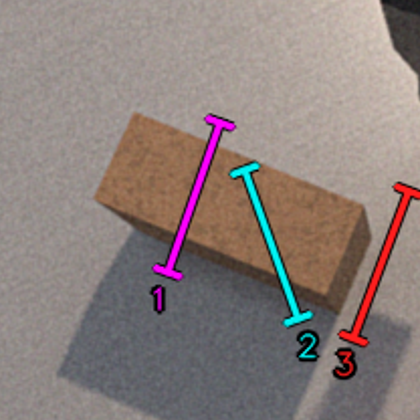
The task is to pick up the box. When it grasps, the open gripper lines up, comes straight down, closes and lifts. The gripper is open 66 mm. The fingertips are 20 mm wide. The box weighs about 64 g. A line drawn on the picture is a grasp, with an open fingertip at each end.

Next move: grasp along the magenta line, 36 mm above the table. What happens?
It's held firmly, and lifts cleanly.
